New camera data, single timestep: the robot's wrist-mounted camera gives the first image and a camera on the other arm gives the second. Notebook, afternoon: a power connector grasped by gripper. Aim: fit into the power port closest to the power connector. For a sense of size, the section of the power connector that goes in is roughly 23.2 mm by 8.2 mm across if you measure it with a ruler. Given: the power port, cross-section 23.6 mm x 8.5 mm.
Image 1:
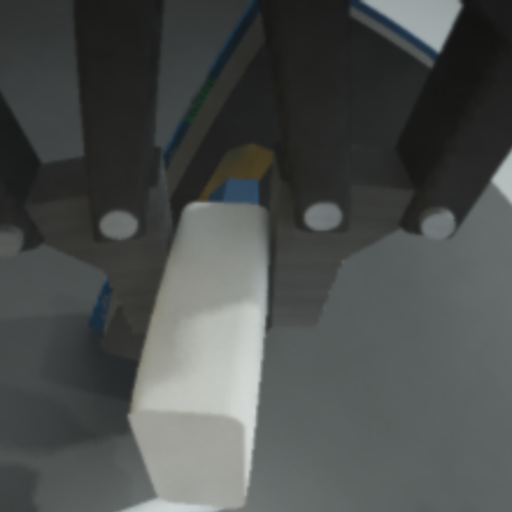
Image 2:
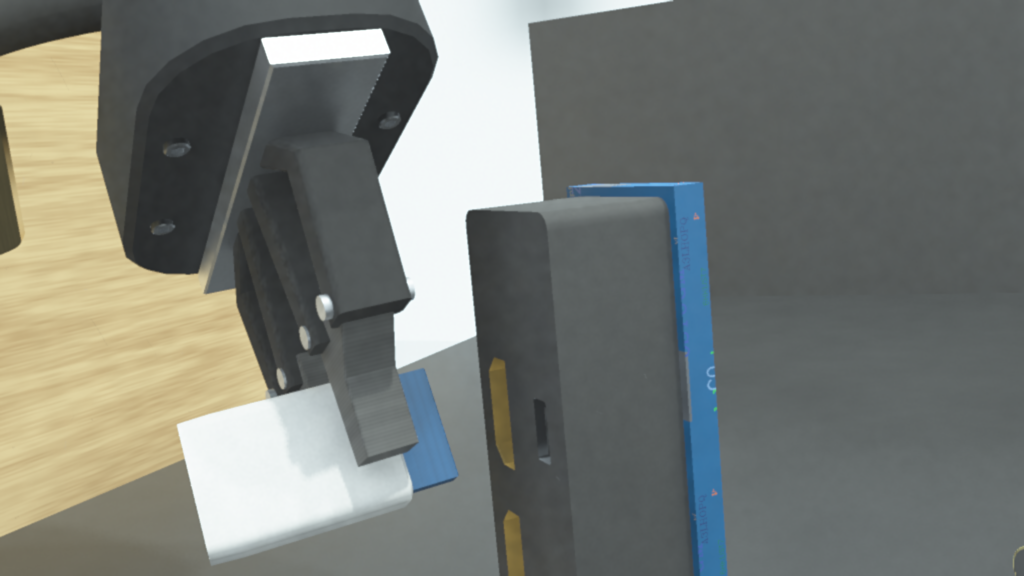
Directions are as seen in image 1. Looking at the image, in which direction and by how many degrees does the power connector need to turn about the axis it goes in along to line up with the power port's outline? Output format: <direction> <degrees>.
clockwise 28.1
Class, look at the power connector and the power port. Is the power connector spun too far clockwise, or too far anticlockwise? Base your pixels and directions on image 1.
anticlockwise
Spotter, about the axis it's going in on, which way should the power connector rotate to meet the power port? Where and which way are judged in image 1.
Clockwise
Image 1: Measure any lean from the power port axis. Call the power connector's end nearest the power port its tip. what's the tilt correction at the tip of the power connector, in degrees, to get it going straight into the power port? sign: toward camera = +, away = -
-2.6°
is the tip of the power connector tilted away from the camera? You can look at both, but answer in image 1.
no
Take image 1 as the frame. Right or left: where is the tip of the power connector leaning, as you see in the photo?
right
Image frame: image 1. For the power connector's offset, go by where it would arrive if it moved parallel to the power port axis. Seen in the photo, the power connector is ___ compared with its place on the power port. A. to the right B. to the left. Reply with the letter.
A
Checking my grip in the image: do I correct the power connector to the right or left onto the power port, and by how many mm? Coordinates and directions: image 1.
Left, 1 mm
